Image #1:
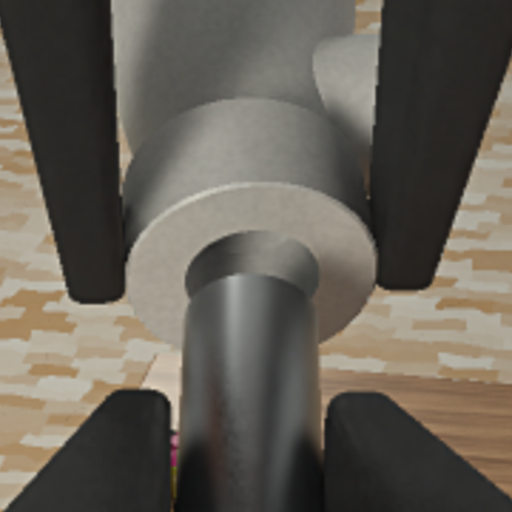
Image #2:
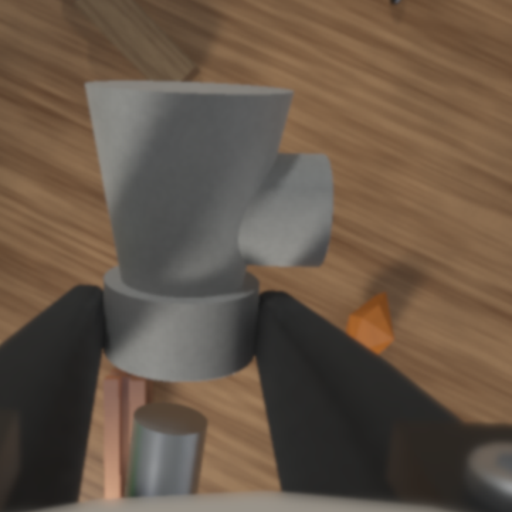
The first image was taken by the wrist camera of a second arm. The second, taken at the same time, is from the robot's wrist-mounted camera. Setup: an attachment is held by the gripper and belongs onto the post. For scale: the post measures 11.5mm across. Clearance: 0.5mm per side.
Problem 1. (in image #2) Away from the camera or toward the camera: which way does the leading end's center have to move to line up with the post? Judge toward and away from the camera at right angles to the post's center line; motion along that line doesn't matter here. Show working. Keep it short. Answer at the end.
Image #2: leading end at [178, 351], post at [170, 418]
Image #1: leading end at [252, 280], post at [251, 323]
Let g be the gap along the axis, d the offset away from image #2's camera, and s the offset to the right in image #2
s ≈ -0.1 mm
In image #2 it looks 10.4 mm out along the axis: 0.91 g + 0.42 d = 10.4
In image #1 it looks 4.0 mm out along the axis: 0.7 g - 0.71 d + 0.04 s = 4.0
Solving: g = 9.6 mm, d = 3.9 mm
Answer: toward
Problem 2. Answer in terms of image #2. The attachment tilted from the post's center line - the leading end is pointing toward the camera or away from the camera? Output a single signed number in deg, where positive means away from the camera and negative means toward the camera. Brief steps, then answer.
If it were straight, the attachment would be seen about 70° from end-on
It's seen about 68° from end-on
Its back end leans 70 - 68 = 2° toward the camera, so its leading end points away from the camera
Answer: 2
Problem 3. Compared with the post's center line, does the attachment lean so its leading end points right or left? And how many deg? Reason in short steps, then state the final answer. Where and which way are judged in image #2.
Leading end at [178, 351]
30 mm back along its center line: [186, 156]
If it were straight, that would be at [203, 156]
The difference has a component of 17.1 px left
At about 6.96 px/mm, that's 17.1 / 6.96 = 2.5 mm
Its back end leans asin(2.5 / 30) = 5° that way, so its leading end points right
Answer: 5° right
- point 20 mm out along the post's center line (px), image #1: [252, 175]
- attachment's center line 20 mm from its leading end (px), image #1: [237, 138]
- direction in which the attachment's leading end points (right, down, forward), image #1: [0.08, 0.76, -0.65]
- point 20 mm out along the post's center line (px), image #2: [186, 293]
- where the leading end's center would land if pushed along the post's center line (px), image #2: [171, 407]
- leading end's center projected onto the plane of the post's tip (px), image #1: [251, 354]
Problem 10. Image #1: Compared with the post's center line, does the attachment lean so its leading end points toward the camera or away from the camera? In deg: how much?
2° away
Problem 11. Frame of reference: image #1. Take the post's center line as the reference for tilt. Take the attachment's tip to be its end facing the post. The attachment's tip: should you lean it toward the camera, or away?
toward
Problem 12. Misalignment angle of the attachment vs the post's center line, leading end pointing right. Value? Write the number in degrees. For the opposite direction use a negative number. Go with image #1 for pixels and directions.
5
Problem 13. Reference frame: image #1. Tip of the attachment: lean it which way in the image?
Left
